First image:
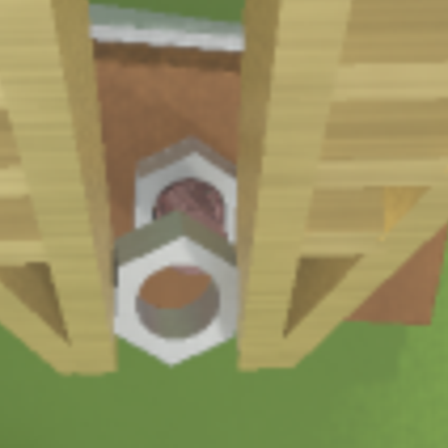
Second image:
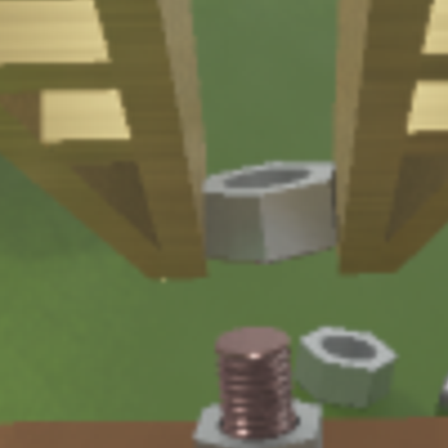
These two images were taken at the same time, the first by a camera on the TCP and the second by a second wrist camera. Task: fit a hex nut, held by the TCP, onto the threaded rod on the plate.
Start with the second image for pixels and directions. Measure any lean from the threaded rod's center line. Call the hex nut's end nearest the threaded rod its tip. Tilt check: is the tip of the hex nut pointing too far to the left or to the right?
right
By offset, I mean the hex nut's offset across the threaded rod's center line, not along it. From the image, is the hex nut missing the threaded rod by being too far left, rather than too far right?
No
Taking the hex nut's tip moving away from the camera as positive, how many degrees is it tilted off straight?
-5°
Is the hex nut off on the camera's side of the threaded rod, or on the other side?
the camera's side
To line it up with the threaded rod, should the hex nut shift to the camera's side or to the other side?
the other side
